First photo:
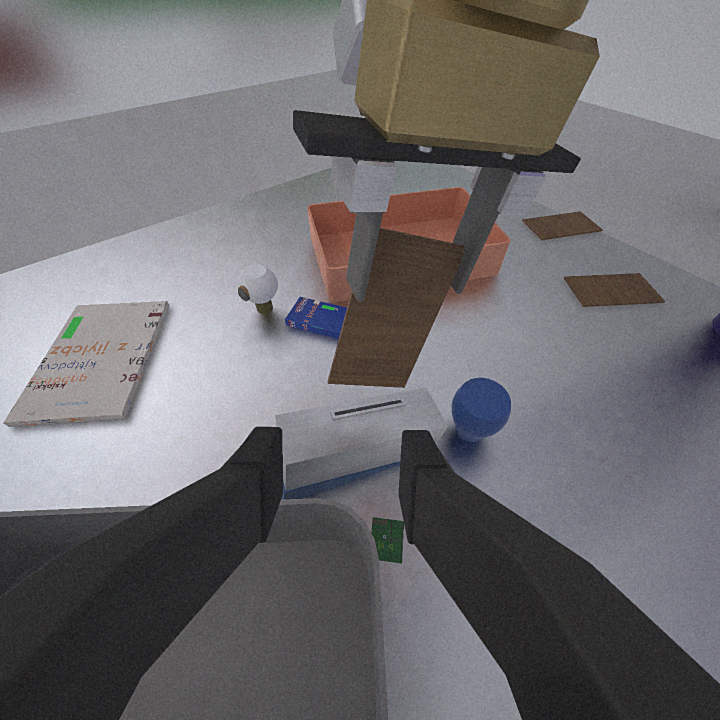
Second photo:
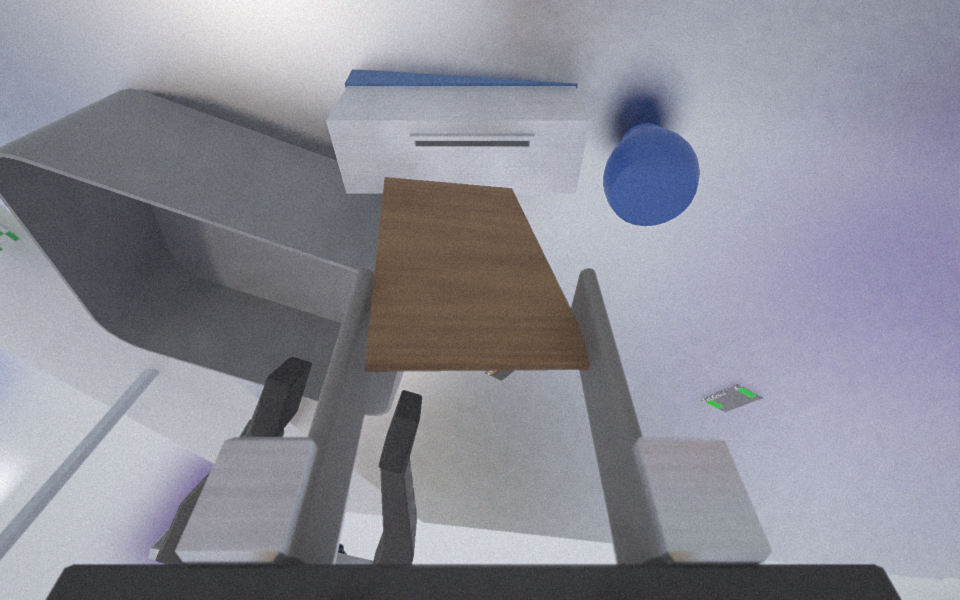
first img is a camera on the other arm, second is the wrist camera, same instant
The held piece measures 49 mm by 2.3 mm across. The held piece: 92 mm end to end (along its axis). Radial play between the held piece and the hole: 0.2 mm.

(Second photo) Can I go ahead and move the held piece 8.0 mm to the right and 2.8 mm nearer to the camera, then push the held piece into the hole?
No. Tilt the held piece's tail end 7 deg to the left and 8 deg further from the camera, pivoting on its tip. Roll it 9 deg anticlockwise, as seen from its tail end. Then make that move, and guide it straight in.
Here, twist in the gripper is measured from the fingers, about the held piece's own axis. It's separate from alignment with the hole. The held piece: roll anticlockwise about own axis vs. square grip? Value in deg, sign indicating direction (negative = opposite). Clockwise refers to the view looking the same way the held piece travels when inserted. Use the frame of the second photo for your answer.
-9
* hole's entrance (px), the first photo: (369, 407)
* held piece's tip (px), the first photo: (367, 384)
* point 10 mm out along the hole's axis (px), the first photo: (372, 398)
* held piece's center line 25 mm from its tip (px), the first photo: (378, 352)
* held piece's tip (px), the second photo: (450, 185)
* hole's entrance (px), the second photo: (472, 143)
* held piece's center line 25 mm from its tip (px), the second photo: (456, 215)
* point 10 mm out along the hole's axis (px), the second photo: (471, 155)
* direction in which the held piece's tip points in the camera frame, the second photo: [-0.14, -0.63, 0.76]
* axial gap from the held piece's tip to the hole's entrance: 29.7 mm
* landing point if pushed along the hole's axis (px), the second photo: (453, 148)
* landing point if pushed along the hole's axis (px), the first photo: (359, 411)
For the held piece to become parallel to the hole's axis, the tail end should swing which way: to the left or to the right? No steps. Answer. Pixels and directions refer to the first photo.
left
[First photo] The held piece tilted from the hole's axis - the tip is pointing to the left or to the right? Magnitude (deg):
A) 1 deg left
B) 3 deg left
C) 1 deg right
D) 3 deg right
B
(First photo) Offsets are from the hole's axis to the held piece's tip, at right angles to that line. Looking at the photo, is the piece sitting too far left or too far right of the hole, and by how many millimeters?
Too far left, 5.7 mm
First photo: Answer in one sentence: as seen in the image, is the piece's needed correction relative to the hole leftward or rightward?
Its needed correction is rightward.
